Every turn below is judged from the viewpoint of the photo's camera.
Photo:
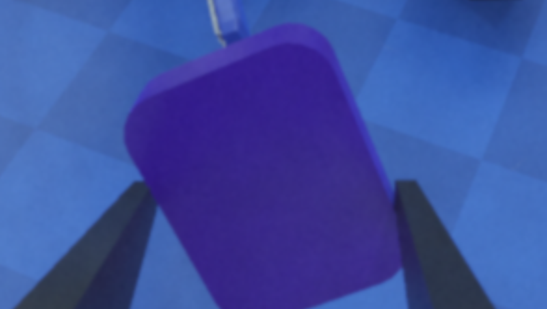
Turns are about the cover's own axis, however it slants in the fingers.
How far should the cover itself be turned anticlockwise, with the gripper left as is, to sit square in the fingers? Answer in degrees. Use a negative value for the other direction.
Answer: -22.4
